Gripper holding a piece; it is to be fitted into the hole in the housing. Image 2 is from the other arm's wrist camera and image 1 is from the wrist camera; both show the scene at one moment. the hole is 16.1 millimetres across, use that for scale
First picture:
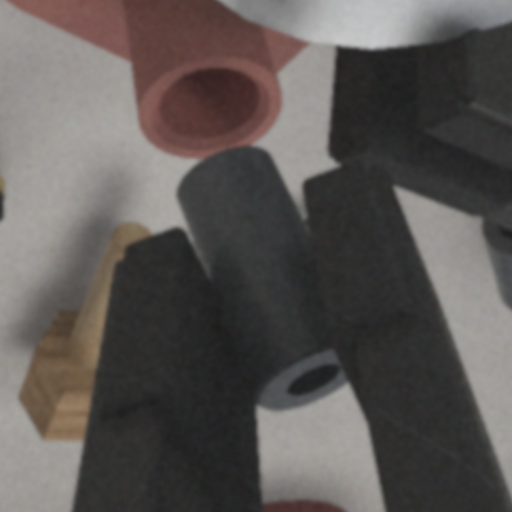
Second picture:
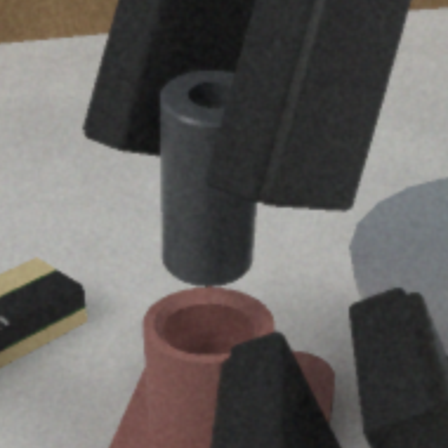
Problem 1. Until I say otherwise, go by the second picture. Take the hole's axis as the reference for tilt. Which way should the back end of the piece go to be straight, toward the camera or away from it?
Away from the camera, by 12°.
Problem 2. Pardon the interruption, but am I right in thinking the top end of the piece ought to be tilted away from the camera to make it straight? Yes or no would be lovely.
Yes
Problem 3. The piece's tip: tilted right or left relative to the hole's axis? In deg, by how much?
left, 2 deg
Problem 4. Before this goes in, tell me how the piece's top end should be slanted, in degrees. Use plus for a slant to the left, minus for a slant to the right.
+2°
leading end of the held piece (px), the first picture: (225, 180)
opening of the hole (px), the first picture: (211, 110)
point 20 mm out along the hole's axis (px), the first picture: (232, 215)
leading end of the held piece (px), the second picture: (207, 255)
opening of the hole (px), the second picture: (208, 322)
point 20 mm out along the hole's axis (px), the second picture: (207, 221)
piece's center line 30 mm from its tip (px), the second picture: (212, 101)
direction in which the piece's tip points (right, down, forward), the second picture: [-0.08, 0.84, 0.54]
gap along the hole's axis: 13.7 mm
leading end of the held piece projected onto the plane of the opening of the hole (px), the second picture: (208, 322)
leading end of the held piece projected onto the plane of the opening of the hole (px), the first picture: (211, 110)
